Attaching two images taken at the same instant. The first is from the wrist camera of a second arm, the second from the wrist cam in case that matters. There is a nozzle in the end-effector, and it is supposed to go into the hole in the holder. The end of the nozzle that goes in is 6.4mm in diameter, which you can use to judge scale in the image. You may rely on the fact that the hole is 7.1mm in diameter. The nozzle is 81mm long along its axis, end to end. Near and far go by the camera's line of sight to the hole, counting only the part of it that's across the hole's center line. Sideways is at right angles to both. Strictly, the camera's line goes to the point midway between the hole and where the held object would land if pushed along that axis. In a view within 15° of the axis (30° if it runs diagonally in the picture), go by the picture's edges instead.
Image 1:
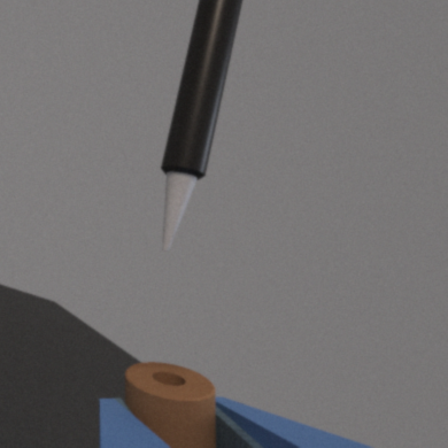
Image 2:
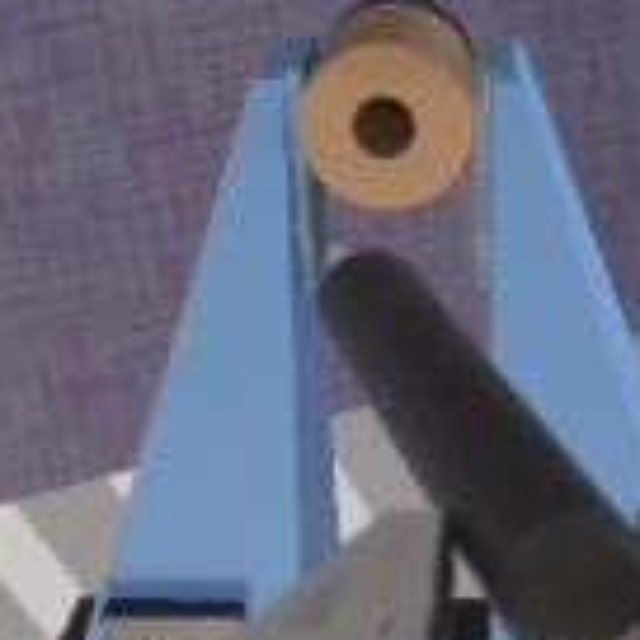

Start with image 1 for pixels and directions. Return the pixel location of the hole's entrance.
(168, 378)
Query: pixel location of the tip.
(165, 250)
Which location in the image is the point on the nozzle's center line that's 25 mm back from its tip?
(188, 145)
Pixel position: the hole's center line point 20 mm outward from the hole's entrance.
(168, 292)
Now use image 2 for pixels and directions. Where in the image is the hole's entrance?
(383, 127)
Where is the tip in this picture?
(334, 250)
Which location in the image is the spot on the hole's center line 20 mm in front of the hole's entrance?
(367, 184)
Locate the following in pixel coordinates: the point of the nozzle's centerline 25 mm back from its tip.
(385, 321)
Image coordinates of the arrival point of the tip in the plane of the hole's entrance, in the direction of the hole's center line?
(362, 155)
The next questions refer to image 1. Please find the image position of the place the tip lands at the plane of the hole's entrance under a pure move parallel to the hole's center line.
(165, 385)
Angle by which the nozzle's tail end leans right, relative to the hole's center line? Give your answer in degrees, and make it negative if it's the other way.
+11
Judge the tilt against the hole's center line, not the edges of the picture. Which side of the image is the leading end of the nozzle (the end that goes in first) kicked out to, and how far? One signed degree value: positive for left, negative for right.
11°
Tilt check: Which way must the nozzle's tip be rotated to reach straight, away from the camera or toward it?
The tip must be rotated 13° away from the camera.
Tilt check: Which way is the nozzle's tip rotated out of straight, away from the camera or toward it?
The tip is rotated 13° toward the camera.
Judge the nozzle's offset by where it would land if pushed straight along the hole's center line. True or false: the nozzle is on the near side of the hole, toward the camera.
True
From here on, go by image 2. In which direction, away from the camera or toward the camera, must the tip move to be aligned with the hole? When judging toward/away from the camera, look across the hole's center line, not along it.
toward
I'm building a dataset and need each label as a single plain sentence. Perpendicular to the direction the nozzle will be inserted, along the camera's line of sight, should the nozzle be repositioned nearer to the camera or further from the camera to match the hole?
It should be repositioned nearer to the camera.
